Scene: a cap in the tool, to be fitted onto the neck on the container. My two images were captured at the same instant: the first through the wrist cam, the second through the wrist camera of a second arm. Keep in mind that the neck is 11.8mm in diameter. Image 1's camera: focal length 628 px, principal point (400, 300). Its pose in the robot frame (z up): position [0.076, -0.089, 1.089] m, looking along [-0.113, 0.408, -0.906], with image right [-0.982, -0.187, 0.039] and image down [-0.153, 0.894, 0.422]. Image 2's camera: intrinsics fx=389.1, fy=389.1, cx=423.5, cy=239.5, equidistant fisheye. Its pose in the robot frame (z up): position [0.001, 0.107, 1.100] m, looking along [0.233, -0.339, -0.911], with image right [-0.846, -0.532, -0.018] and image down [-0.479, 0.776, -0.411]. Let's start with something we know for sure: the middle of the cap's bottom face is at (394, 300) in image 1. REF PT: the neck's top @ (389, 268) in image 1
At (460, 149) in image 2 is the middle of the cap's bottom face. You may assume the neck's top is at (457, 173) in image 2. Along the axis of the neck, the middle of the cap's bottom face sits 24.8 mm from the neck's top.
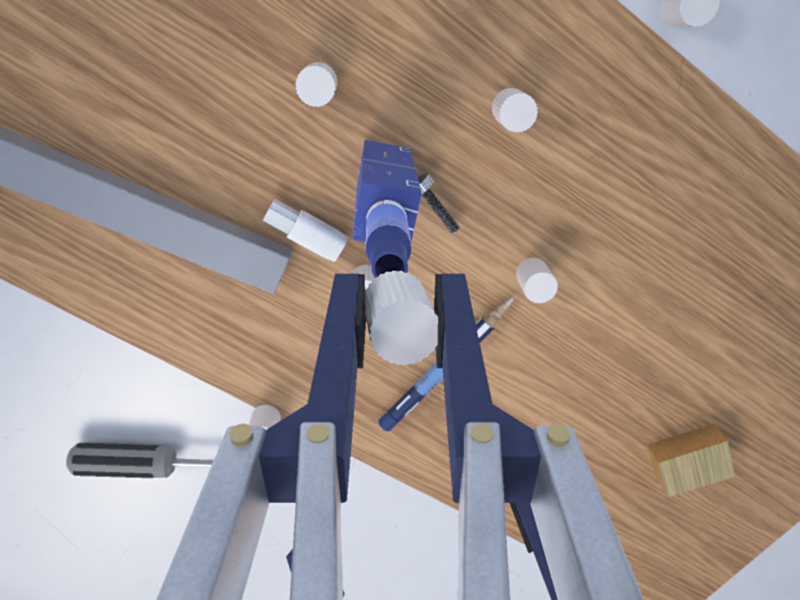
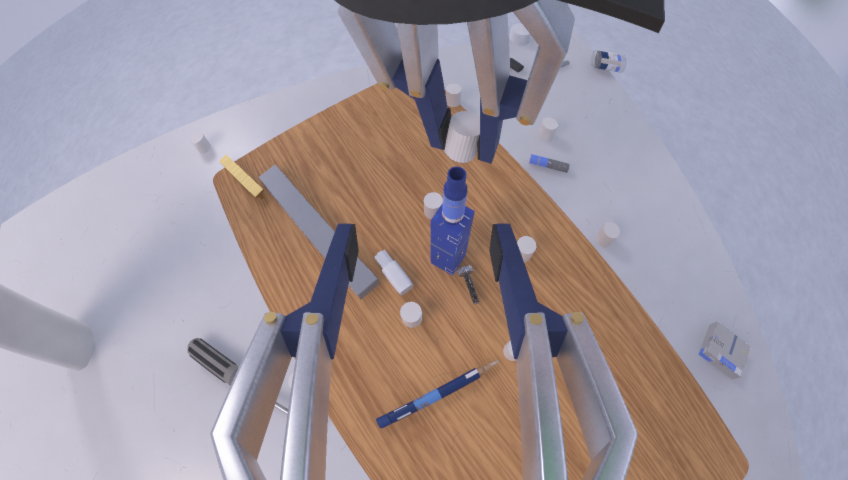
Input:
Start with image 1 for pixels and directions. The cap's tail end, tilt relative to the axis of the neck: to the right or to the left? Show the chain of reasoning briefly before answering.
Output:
Leading end at (394, 300)
20 mm back along its center line: (404, 329)
If it were straight, that would be at (397, 333)
The difference has a component of 7.4 px to the right
At about 3.9 px/mm, that's 7.4 / 3.9 = 1.9 mm
Its tail end leans asin(1.9 / 20) = 5° that way, so its leading end points to the left
Final answer: right
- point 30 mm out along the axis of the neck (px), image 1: (392, 308)
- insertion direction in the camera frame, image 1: [-0.04, -0.42, 0.91]
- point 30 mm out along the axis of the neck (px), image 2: (459, 143)
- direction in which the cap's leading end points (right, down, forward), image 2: [-0.09, 0.43, 0.90]
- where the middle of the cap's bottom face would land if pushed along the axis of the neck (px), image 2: (458, 174)
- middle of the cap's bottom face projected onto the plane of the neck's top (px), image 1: (392, 268)
